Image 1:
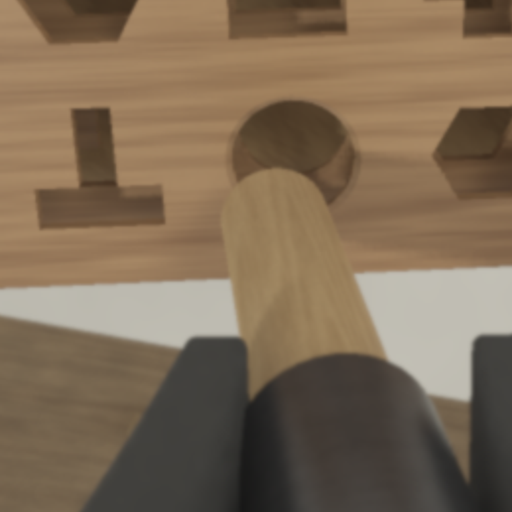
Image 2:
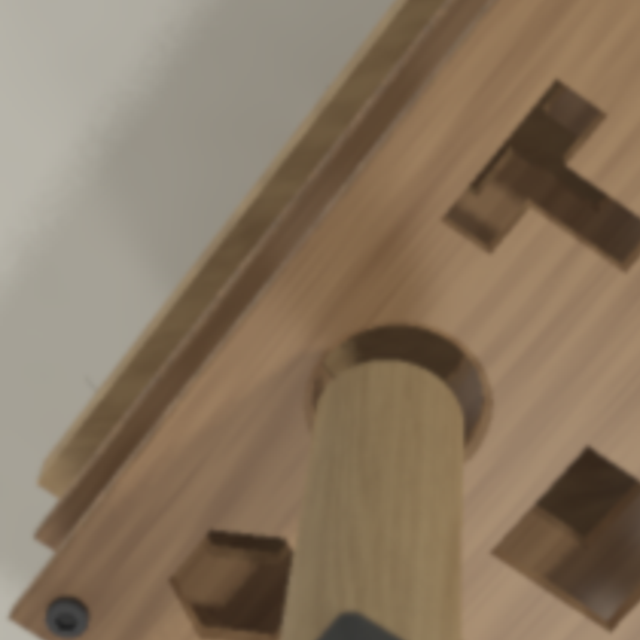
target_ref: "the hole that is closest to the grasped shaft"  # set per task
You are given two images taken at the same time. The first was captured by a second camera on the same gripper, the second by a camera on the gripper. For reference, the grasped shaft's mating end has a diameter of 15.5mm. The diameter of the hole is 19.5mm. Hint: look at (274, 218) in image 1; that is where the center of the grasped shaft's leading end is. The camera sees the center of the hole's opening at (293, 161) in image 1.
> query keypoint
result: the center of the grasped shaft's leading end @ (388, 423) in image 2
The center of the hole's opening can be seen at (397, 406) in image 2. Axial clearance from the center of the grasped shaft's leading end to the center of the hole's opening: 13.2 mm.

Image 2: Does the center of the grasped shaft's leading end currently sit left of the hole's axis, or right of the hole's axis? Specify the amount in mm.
Left, 1.1 mm

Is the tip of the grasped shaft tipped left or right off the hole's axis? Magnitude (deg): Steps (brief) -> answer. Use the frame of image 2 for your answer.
Tip at (388, 423)
30 mm back along its center line: (373, 611)
If it were straight, that would be at (399, 585)
The difference has a component of 27.6 px left
At about 11.33 px/mm, that's 27.6 / 11.33 = 2.4 mm
Its rear end leans asin(2.4 / 30) = 5° that way, so its tip points right
So: Right, 5°

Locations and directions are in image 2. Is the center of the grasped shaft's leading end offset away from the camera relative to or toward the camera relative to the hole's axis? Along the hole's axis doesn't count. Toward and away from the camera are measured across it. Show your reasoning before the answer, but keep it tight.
Image 2: tip at (388, 423), hole at (397, 406)
Image 1: tip at (274, 218), hole at (293, 161)
Let g be the gap along the axis, d the offset away from image 2's camera, and s the offset to the right in image 2
s ≈ -1.1 mm
In image 2 it looks 1.8 mm out along the axis: 0.46 g + 0.89 d + 0.01 s = 1.8
In image 1 it looks 8.4 mm out along the axis: 0.34 g - 0.63 d - 0.69 s = 8.4
Solving: g = 13.4 mm, d = -4.9 mm
So: Toward

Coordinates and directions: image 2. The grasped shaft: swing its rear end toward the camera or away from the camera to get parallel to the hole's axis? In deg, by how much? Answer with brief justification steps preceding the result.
If it were straight, the grasped shaft would be seen about 28° from end-on
It's seen about 34° from end-on
Its rear end leans 34 - 28 = 6° away from the camera, so its tip points toward the camera
So: Toward, 6°
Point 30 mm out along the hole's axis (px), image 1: (294, 240)
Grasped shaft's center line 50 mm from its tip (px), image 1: (326, 406)
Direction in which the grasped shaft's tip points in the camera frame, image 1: [-0.17, -0.31, 0.93]
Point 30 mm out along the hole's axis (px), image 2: (408, 550)
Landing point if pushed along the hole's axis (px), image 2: (385, 368)
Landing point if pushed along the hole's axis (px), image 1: (275, 185)

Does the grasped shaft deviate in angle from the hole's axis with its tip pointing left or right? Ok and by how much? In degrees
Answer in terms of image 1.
Left, 7°

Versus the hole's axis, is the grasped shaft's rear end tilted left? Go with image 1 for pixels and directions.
No
